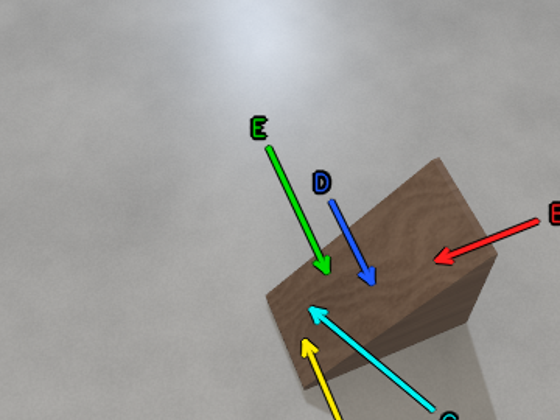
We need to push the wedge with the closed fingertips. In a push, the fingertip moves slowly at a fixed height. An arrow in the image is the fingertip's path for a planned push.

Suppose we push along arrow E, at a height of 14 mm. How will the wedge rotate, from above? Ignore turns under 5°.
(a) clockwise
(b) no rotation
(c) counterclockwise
c
